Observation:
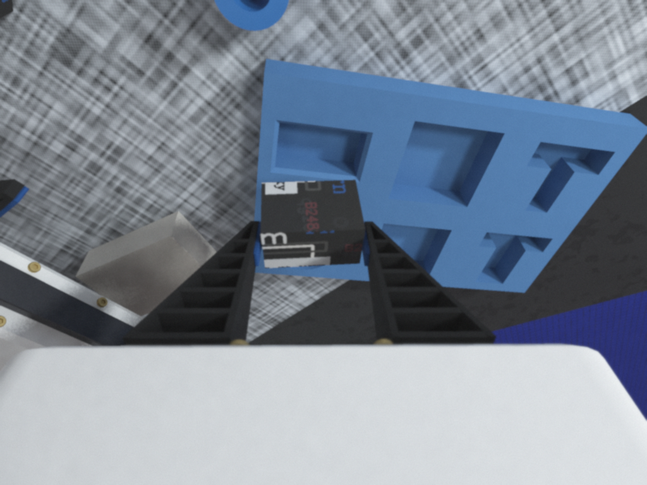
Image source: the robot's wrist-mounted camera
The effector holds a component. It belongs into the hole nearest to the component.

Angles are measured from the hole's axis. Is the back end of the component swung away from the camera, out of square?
Yes
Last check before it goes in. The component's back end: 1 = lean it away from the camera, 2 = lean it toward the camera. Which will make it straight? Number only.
2
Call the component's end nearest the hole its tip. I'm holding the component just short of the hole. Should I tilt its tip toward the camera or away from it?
Away from the camera.
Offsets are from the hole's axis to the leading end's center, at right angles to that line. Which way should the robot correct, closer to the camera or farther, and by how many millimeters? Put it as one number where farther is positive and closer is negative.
-3 mm
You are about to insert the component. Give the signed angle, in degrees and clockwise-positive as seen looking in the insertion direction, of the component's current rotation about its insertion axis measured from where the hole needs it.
-8°
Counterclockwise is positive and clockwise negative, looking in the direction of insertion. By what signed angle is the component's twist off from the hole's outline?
+8°
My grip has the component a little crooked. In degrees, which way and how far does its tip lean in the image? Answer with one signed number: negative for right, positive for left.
2°
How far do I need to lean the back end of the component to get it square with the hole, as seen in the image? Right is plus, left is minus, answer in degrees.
-2°
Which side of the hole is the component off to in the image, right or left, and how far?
Left, 6 mm
